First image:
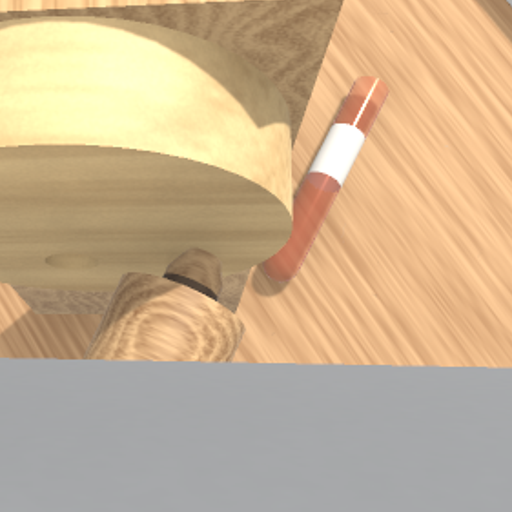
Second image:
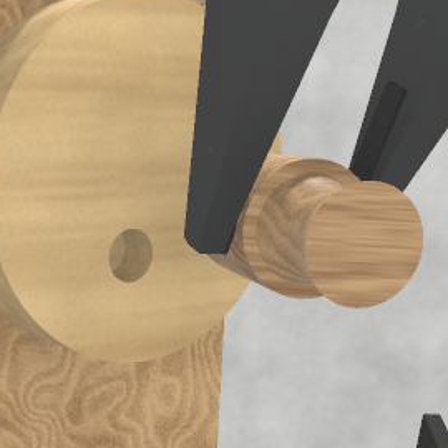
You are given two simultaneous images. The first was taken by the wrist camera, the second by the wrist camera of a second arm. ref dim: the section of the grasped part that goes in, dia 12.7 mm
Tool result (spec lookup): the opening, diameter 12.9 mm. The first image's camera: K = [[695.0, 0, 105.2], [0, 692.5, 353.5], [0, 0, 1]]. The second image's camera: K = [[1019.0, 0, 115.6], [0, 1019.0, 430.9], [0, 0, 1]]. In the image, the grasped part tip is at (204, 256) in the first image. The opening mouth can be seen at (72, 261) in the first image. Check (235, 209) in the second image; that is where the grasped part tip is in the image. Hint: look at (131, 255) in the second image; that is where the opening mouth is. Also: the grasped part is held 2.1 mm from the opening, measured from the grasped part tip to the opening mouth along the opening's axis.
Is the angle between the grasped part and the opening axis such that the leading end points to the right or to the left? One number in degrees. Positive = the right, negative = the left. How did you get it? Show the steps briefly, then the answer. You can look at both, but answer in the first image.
Leading end at (204, 256)
20 mm back along its center line: (166, 339)
If it were straight, that would be at (204, 348)
The difference has a component of 38.0 px to the left
At about 4.78 px/mm, that's 38.0 / 4.78 = 7.9 mm
Its rear end leans asin(7.9 / 20) = 23° that way, so its leading end points to the right
Answer: +23
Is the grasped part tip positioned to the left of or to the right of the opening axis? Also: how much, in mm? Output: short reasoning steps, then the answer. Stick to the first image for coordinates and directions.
Leading end at (204, 256), opening at (72, 261)
Gap along the axis ≈ 2.1 mm
Pushed straight in, it lands at (204, 247)
Its miss has a component of 131.9 px to the right
Scale that way ≈ 4.46 px/mm
Offset = 131.9 / 4.46 = 29.6 mm
Answer: Right, 29.6 mm
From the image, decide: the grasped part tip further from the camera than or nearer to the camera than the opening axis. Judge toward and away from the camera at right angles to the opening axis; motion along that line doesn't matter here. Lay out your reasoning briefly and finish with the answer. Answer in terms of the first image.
The first image: leading end at (204, 256), opening at (72, 261)
The second image: leading end at (235, 209), opening at (131, 255)
Let g be the gap along the axis, d the offset away from the first image's camera, and s the offset to the right in the first image
s ≈ 29.5 mm
In the first image it looks -2.3 mm out along the axis: 0.96 g + 0.29 d - 0.03 s = -2.3
In the second image it looks -17.3 mm across the axis (down is positive): 0.98 d - 0.19 s = -17.3
Solving: g = 2.1 mm, d = -11.9 mm
Answer: Nearer
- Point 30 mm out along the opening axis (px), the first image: (67, 389)
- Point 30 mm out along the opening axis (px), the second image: (210, 275)
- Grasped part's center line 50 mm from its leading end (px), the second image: (309, 230)
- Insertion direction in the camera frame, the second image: [-0.56, -0.27, 0.78]
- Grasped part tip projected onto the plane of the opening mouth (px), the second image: (230, 208)
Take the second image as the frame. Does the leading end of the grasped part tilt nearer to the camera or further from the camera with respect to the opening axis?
Further
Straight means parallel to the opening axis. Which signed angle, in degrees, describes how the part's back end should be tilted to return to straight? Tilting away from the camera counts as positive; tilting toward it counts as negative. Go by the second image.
+23°
